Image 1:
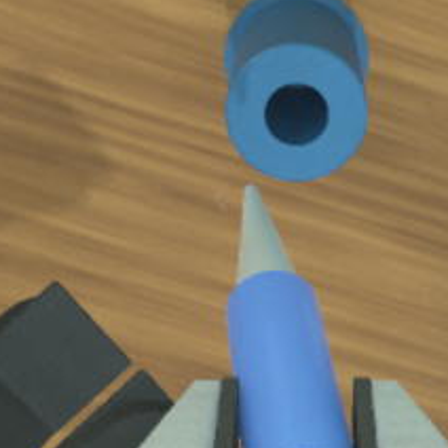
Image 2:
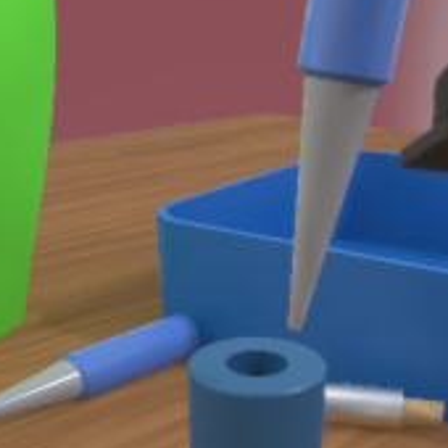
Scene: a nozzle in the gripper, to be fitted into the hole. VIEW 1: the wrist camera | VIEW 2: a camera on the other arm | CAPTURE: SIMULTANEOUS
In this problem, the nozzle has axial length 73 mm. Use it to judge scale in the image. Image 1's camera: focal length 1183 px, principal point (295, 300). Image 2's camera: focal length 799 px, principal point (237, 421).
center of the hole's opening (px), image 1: (296, 114)
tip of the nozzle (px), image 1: (250, 190)
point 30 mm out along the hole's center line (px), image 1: (296, 179)
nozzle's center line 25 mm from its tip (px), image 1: (265, 272)
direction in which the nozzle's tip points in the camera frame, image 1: [-0.11, -0.53, 0.84]
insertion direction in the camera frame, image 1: [0.00, -0.44, 0.90]
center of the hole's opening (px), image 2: (257, 363)
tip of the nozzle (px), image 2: (294, 327)
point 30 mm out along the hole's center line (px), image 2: (260, 176)
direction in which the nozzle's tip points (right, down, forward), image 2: [-0.15, 0.89, 0.42]
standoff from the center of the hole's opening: 10.3 mm
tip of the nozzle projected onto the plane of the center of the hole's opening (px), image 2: (292, 390)
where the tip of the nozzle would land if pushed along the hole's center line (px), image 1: (252, 167)
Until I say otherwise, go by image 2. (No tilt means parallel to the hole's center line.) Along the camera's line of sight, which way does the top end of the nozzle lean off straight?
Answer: Away from the camera
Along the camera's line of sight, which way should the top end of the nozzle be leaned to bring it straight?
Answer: Toward the camera
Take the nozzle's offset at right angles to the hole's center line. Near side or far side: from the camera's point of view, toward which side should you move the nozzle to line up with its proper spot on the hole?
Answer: Far side
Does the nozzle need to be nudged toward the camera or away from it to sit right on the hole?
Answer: Away from it
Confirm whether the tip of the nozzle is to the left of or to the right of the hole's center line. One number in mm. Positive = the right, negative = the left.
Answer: +5.7
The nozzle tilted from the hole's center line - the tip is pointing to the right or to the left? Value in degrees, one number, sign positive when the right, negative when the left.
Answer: -8
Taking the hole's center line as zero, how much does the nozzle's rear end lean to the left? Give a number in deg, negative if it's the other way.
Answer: -8
